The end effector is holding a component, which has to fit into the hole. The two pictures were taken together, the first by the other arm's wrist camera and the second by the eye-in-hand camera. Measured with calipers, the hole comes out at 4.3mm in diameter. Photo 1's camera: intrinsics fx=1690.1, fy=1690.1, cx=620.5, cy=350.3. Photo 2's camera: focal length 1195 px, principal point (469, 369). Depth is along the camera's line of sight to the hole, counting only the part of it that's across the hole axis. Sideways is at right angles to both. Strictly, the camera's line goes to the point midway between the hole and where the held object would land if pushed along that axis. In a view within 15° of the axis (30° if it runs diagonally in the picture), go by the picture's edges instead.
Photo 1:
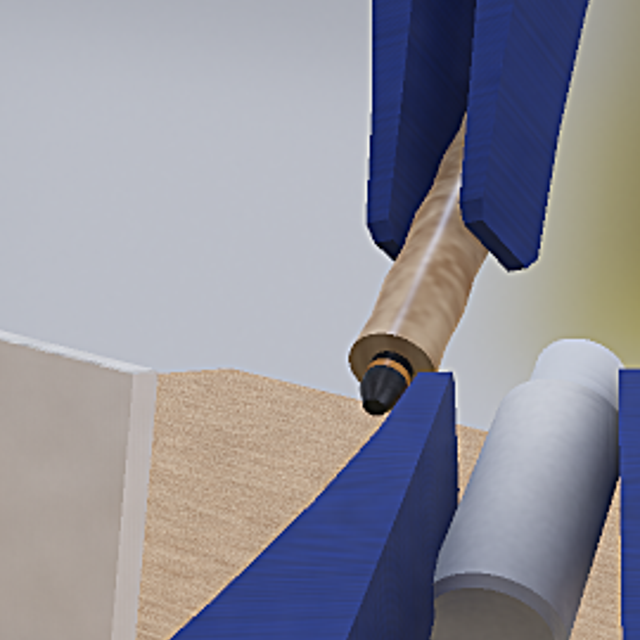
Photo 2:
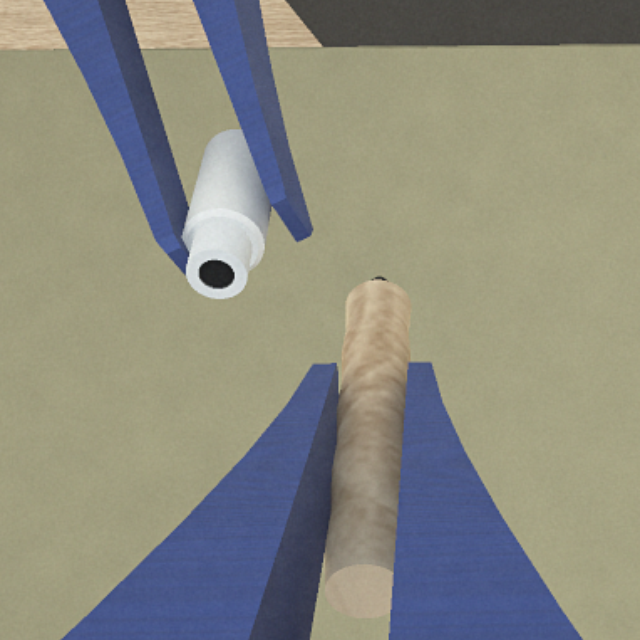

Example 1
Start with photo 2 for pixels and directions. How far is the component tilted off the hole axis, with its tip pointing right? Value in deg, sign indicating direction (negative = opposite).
0
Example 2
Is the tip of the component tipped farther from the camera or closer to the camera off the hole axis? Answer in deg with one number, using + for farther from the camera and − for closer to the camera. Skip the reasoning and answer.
+2
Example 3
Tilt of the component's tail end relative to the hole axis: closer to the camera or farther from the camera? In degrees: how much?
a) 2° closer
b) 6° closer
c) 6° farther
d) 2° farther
a
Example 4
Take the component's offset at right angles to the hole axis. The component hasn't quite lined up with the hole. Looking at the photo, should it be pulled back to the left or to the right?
It should be pulled back to the left.
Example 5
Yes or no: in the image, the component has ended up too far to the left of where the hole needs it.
No
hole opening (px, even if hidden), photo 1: (581, 375)
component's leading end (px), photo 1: (374, 407)
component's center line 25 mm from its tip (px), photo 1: (450, 236)
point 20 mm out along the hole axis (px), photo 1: (631, 237)
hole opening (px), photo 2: (216, 274)
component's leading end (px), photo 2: (379, 283)
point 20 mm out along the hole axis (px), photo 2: (193, 377)
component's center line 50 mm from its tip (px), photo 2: (365, 581)
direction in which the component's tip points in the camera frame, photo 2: [-0.03, -0.61, 0.79]
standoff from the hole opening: 1.5 mm
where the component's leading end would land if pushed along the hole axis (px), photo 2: (379, 276)
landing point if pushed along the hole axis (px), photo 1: (368, 418)
